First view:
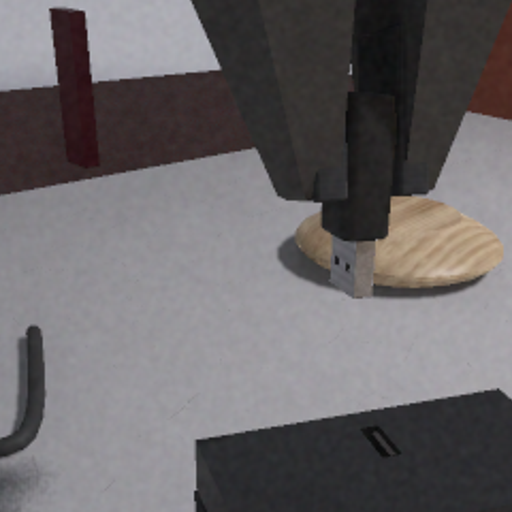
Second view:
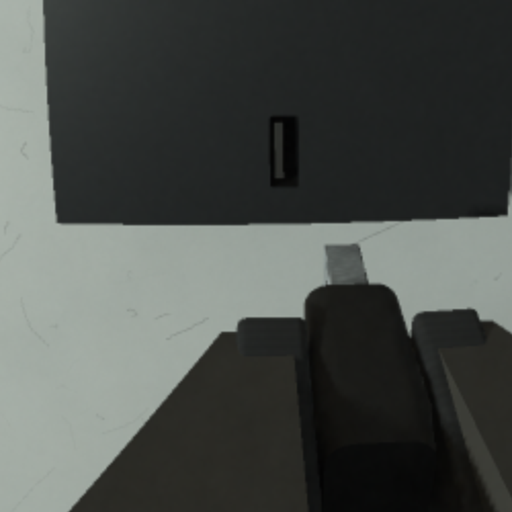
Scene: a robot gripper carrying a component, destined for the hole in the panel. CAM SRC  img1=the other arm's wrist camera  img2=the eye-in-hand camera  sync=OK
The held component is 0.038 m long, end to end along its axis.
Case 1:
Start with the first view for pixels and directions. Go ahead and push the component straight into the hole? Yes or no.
No. Swing the component's tail end 5° towards the camera, pivoting on its leading end. Shift the component 9.9 mm right and 5.7 mm towards the camera. Then guide it straight in.
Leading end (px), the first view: (350, 289)
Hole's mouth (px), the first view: (380, 441)
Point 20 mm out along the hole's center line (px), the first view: (389, 363)
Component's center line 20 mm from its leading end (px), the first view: (356, 192)
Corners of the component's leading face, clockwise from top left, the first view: (329, 282), (348, 280), (372, 297), (352, 299)
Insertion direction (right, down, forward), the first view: [-0.04, 0.84, 0.54]
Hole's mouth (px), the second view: (284, 152)
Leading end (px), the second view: (340, 285)
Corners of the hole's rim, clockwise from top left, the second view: (269, 115), (299, 115), (299, 187), (270, 187)
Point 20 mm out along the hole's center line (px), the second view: (288, 185)
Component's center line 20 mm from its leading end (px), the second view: (356, 375)
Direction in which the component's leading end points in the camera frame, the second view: [-0.02, -0.23, 0.97]
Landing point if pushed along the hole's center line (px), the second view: (320, 205)
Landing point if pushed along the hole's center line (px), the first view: (339, 423)
